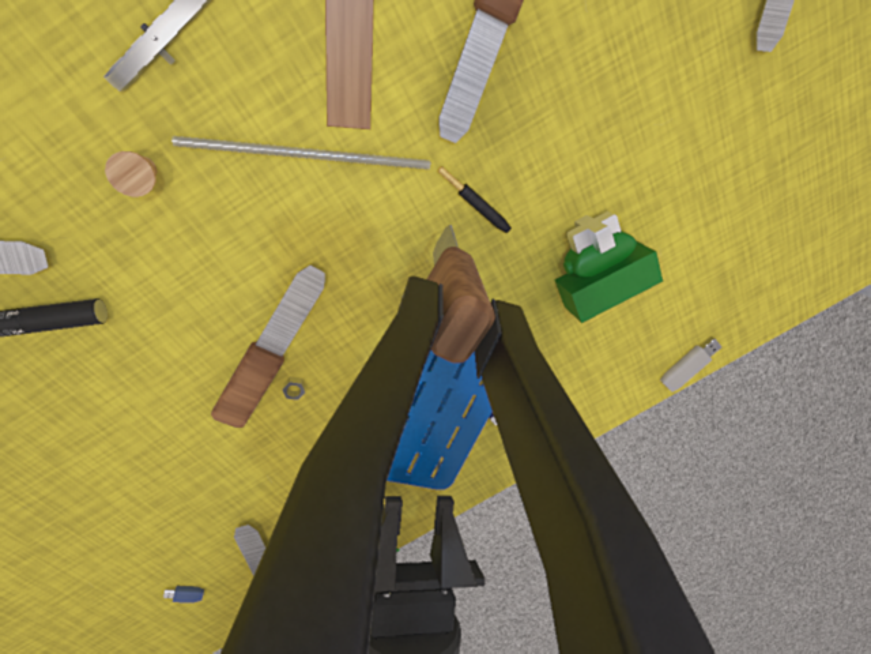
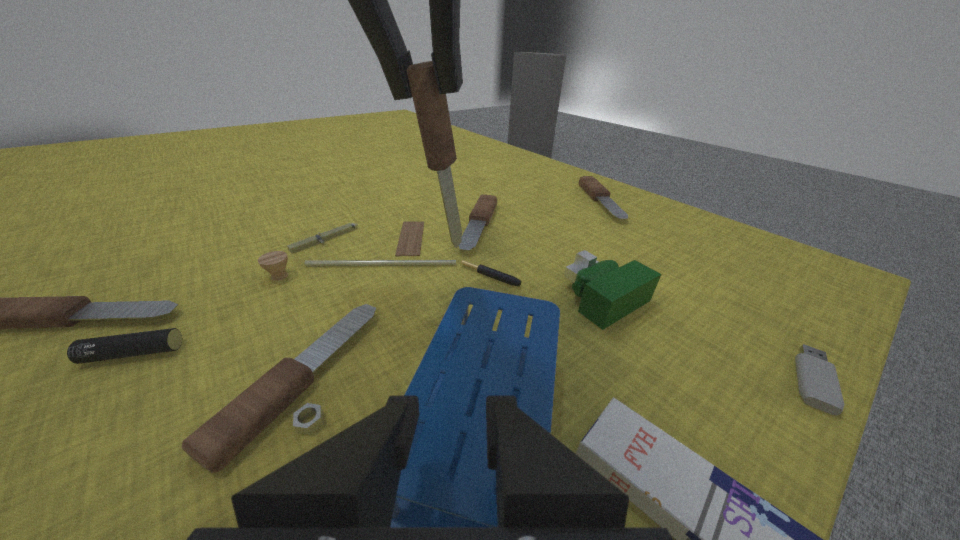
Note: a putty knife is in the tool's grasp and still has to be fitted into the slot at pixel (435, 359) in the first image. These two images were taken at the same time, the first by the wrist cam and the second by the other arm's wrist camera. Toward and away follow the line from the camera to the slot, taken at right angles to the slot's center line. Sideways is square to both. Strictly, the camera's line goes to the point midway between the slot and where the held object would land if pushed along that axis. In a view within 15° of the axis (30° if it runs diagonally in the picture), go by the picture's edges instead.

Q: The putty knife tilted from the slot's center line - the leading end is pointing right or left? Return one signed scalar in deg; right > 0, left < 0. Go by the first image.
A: 7
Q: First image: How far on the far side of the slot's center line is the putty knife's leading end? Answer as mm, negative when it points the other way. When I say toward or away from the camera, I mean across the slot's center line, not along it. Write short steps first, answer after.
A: The first image: leading end at (441, 235), slot at (435, 359)
The second image: leading end at (458, 245), slot at (467, 312)
Let g be the gap along the axis, d the offset away from the first image's camera, and s the offset to the right in the first image
s ≈ 34.1 mm
In the first image it looks -58.9 mm out along the axis: 0.53 g + 0.84 d - 0.1 s = -58.9
In the second image it looks 50.6 mm out along the axis: 0.74 g - 0.57 d + 0.36 s = 50.6
Solving: g = 0.6 mm, d = -66.4 mm
Answer: -66.4
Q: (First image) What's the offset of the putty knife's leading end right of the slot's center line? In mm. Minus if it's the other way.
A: 34.1
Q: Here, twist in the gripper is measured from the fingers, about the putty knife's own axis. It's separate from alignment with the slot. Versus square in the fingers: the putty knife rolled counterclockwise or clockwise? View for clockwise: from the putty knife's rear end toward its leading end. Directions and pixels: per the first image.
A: clockwise
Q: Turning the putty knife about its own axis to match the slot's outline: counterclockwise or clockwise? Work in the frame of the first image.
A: counterclockwise
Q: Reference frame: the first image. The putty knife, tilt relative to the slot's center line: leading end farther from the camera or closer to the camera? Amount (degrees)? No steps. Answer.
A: farther, 5 degrees
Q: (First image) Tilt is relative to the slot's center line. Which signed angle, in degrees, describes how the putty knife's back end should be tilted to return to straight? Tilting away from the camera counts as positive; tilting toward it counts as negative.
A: +5°
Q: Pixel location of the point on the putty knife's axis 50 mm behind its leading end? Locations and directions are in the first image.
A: (447, 264)
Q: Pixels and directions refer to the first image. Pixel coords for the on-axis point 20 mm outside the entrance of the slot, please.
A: (442, 377)
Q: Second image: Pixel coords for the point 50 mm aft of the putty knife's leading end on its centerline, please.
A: (446, 181)
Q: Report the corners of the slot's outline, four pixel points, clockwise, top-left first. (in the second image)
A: (469, 302), (473, 303), (465, 324), (460, 323)
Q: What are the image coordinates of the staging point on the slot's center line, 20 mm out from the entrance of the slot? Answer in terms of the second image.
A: (467, 285)
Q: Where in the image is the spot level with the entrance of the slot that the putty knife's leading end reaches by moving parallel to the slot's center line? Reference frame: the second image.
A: (458, 245)
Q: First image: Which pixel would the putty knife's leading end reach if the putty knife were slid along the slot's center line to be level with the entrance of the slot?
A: (441, 235)
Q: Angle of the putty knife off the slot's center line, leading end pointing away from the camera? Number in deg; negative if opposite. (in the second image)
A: -1
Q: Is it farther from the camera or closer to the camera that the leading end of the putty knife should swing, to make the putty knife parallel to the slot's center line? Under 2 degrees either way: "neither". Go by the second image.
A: neither
